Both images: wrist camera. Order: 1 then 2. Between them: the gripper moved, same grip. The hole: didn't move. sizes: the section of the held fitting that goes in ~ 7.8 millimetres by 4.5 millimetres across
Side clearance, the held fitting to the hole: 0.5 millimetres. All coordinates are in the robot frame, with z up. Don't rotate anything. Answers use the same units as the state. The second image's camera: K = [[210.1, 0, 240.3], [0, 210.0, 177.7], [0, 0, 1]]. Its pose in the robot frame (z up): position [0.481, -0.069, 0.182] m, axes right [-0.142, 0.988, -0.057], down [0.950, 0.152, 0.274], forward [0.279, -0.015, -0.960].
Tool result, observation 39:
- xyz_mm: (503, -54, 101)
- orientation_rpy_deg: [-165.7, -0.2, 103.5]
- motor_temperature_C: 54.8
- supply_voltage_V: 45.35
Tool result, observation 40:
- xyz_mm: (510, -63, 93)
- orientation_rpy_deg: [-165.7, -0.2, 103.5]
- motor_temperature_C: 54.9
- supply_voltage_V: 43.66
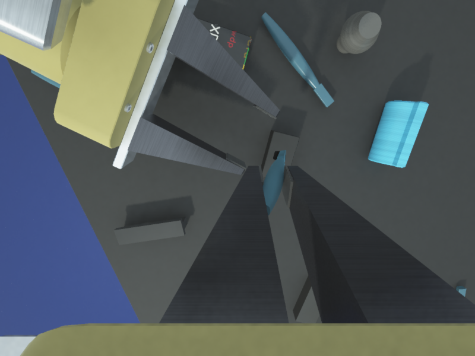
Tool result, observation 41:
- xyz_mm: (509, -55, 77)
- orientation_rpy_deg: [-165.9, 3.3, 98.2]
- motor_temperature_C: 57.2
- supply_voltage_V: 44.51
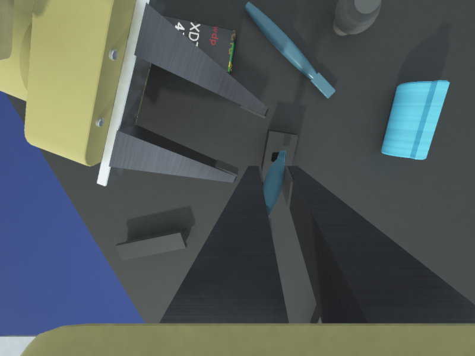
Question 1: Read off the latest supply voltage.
44.51 V

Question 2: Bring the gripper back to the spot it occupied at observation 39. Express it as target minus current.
(-6, 1, 24)
